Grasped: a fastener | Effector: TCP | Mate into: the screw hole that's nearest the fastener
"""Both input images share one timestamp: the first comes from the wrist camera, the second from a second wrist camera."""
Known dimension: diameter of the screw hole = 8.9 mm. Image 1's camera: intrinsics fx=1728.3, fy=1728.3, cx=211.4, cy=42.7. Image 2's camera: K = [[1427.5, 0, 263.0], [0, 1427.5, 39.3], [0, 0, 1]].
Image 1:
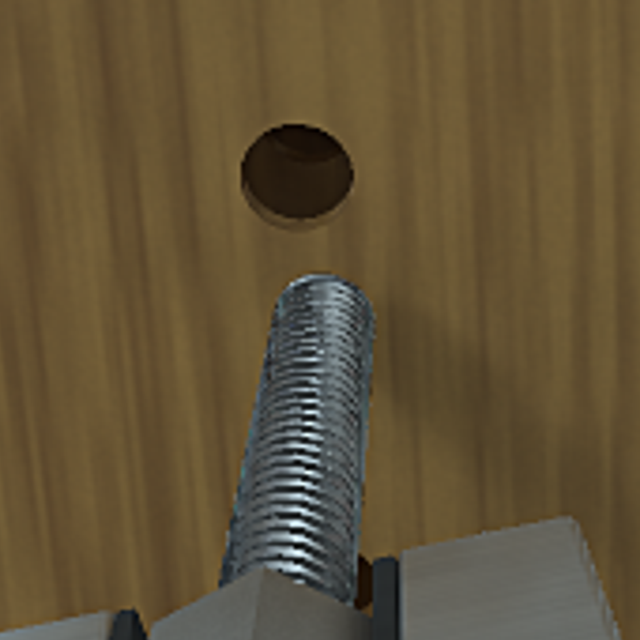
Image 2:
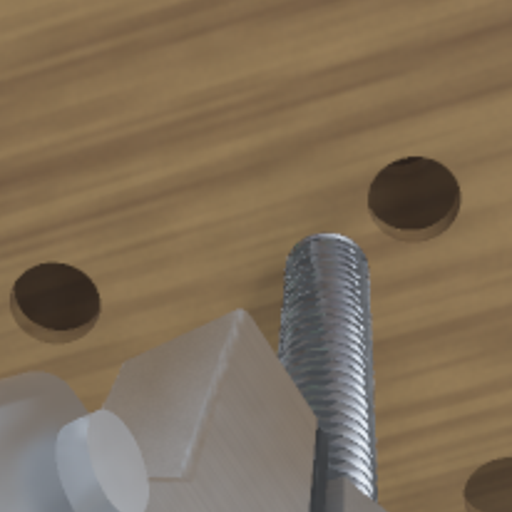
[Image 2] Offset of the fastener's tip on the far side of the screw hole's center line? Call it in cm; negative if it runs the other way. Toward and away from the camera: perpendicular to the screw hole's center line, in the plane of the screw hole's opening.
0.32

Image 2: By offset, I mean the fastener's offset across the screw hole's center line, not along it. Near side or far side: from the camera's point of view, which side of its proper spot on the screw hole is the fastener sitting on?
Far side

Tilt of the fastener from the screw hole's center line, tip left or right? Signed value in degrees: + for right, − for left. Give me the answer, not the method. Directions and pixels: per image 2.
3

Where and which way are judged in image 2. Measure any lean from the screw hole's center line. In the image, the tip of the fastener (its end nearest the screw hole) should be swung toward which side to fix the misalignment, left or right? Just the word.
left
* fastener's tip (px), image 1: (324, 317)
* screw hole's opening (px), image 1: (296, 178)
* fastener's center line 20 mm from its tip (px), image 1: (304, 457)
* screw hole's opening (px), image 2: (414, 199)
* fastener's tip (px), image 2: (327, 268)
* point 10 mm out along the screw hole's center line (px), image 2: (425, 246)
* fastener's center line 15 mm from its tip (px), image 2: (325, 351)
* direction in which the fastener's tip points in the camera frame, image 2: [0.06, -0.31, 0.95]
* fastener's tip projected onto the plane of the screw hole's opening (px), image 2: (325, 243)
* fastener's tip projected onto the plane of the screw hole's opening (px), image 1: (327, 289)
